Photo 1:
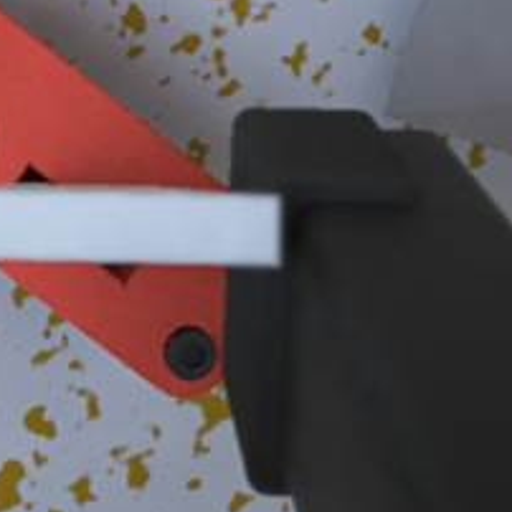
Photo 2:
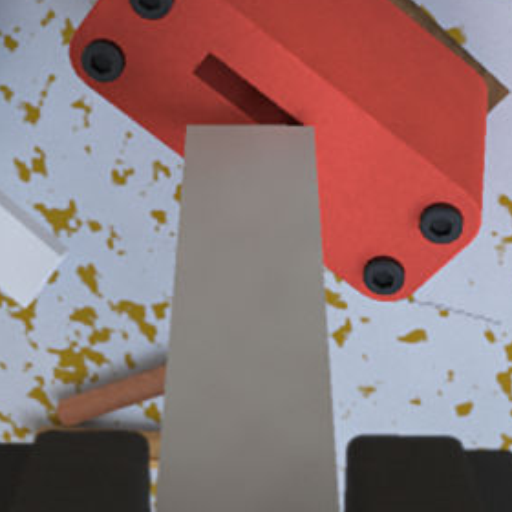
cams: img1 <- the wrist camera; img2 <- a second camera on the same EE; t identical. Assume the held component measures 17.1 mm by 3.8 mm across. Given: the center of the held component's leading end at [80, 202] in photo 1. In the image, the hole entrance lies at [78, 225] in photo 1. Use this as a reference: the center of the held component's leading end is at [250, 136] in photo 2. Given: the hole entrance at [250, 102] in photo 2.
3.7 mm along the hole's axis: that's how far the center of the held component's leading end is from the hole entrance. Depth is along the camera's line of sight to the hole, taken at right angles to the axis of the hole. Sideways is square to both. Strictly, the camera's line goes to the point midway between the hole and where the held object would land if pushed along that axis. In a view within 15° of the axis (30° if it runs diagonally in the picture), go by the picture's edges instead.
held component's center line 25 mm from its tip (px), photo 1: [87, 206]
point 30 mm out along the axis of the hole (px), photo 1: [146, 278]
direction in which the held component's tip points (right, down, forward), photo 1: [-0.01, 0.18, 0.98]
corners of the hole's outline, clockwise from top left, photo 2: [208, 53], [309, 131], [290, 150], [191, 74]
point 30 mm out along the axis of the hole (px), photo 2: [199, 214]
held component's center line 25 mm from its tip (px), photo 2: [249, 257]
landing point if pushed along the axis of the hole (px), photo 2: [255, 124]
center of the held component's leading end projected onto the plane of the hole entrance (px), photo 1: [73, 197]

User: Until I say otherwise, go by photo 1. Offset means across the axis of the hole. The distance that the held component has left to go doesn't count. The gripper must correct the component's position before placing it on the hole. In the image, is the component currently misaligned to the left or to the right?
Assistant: To the left

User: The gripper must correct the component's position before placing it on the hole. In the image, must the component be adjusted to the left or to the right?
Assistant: To the right

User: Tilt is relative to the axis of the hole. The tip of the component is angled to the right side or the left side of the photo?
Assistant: It is angled to the right side.

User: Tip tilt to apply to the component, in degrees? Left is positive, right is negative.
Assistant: +11°

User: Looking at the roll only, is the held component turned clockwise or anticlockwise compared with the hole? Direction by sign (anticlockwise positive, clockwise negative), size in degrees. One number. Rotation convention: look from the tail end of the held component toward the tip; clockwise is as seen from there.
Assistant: 36

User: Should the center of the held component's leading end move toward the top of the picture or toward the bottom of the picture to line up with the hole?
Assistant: down

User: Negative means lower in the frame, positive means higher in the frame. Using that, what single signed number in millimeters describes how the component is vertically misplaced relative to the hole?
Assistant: +3.2 mm

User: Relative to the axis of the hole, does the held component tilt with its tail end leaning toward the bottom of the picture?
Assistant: no

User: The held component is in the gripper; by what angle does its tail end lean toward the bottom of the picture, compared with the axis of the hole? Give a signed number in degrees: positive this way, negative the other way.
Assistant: -8

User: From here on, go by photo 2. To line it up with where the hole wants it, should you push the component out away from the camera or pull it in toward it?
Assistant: Pull in

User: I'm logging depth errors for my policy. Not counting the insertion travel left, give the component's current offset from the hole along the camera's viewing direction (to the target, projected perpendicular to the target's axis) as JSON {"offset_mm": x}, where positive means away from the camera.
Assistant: {"offset_mm": 2.7}
